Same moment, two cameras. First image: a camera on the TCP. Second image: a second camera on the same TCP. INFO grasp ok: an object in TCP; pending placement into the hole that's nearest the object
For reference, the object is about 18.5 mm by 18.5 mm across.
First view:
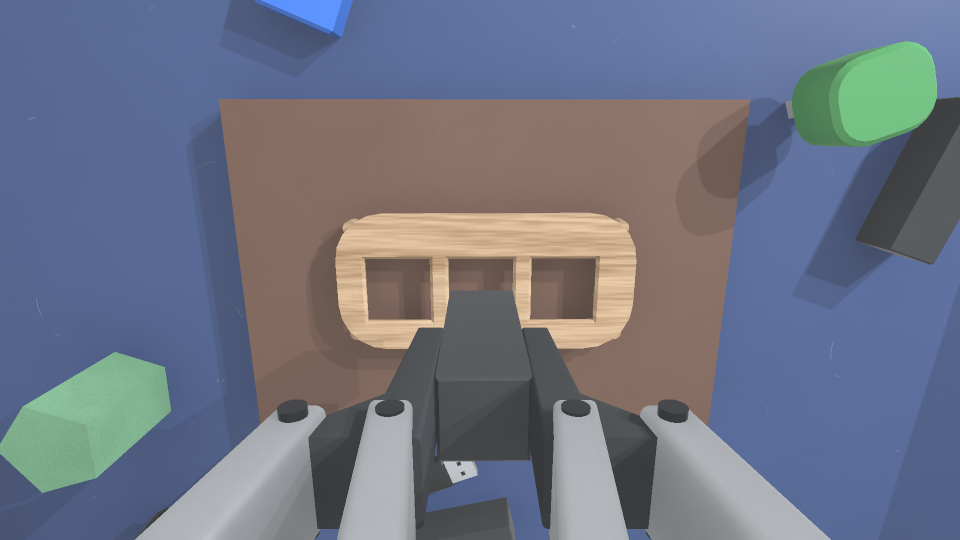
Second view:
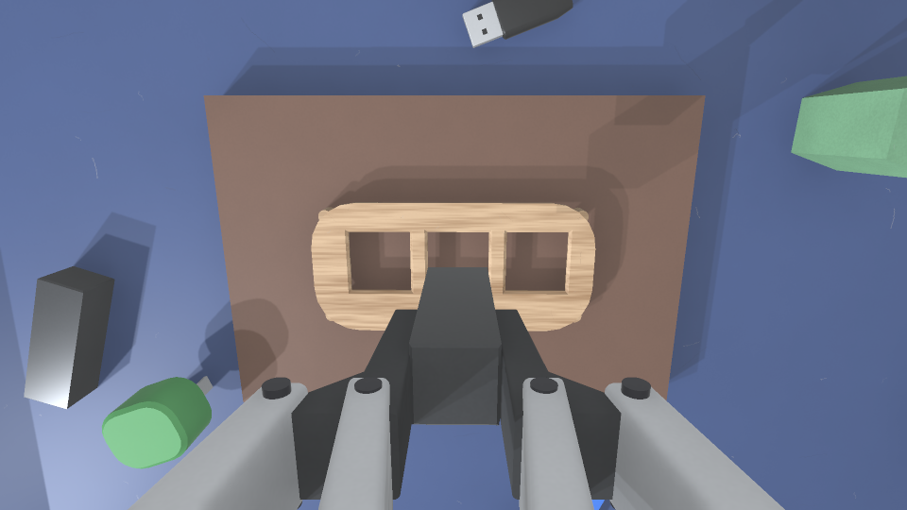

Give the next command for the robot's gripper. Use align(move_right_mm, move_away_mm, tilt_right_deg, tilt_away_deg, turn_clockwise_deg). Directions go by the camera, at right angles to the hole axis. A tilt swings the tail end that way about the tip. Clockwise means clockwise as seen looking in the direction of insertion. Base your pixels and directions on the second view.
align(-0.1, -1.3, 0, 0, 0)
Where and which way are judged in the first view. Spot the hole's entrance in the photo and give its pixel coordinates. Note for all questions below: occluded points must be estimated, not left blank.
(480, 290)
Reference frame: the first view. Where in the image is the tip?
(481, 319)
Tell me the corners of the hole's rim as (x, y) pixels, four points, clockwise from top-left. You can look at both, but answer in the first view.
(448, 259), (513, 259), (512, 320), (449, 321)
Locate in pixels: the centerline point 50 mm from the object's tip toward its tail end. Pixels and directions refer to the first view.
(483, 402)
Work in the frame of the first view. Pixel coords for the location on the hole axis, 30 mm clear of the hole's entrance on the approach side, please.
(481, 318)
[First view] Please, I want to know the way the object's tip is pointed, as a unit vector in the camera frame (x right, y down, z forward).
[-0.01, -0.26, 0.96]
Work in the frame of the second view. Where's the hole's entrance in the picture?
(458, 262)
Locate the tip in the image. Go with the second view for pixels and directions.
(457, 294)
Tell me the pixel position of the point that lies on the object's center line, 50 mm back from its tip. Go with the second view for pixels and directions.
(455, 369)
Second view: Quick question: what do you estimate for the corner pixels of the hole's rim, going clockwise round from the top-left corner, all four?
(427, 232), (489, 232), (488, 291), (428, 291)
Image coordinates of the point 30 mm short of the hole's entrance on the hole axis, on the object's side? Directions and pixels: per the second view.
(457, 286)
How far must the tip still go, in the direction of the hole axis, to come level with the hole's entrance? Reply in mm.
34 mm
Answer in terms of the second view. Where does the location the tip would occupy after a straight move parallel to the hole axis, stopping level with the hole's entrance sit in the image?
(458, 265)
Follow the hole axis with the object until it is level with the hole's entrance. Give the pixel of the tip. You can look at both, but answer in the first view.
(480, 287)
